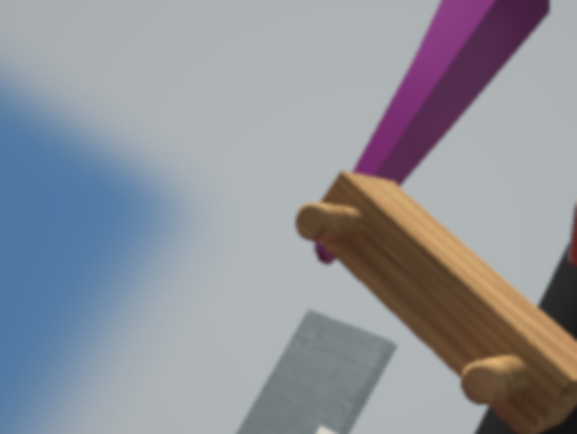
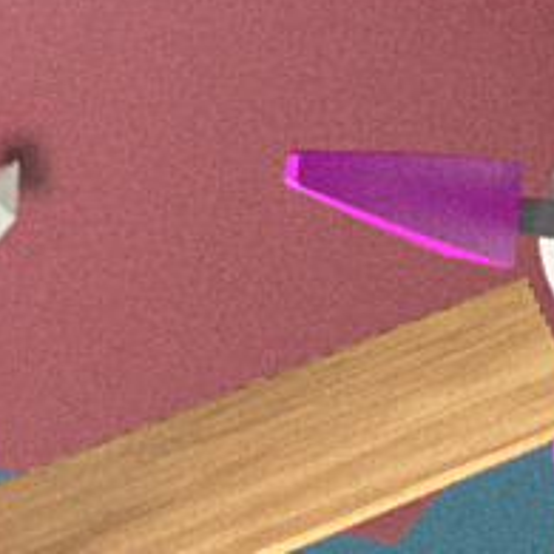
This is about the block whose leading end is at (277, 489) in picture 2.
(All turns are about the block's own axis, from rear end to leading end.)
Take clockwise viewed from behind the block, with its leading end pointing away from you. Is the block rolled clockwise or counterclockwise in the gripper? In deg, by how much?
counterclockwise, 19.5 deg
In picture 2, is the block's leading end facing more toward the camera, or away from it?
away
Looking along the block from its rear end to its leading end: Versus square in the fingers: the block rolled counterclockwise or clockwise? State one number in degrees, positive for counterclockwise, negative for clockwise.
19.5
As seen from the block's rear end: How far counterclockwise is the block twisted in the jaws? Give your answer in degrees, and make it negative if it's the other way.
19.5
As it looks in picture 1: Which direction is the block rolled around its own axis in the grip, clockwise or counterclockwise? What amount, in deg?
clockwise, 19.5 deg
